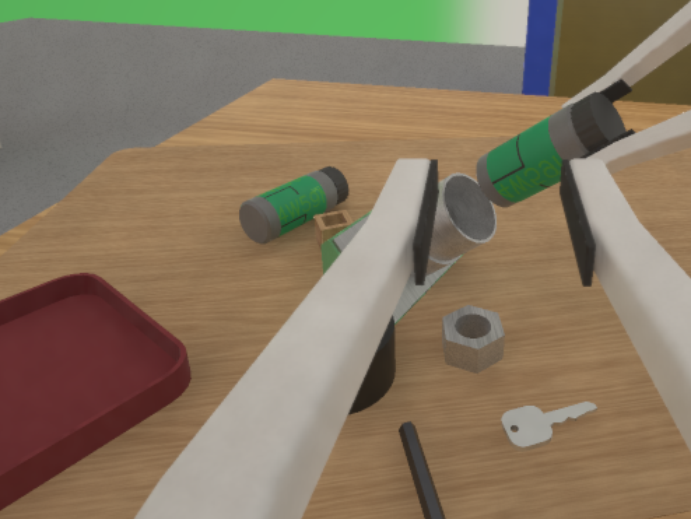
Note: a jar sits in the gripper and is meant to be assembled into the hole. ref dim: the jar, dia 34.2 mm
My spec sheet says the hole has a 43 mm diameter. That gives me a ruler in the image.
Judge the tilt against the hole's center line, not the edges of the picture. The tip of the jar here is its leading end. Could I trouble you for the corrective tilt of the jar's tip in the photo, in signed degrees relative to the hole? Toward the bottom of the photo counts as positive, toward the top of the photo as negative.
+2°
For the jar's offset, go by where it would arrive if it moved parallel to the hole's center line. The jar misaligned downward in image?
No
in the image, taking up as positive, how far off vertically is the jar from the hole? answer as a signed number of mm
+5.9 mm
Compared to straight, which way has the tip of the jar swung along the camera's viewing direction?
Away from the camera
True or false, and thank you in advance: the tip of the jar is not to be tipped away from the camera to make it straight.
True
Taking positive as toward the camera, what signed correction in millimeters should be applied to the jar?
+3.7 mm
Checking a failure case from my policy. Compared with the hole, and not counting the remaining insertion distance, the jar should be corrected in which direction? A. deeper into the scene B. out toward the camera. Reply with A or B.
B
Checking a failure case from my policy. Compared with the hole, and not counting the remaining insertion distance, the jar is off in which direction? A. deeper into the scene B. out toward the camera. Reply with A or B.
A
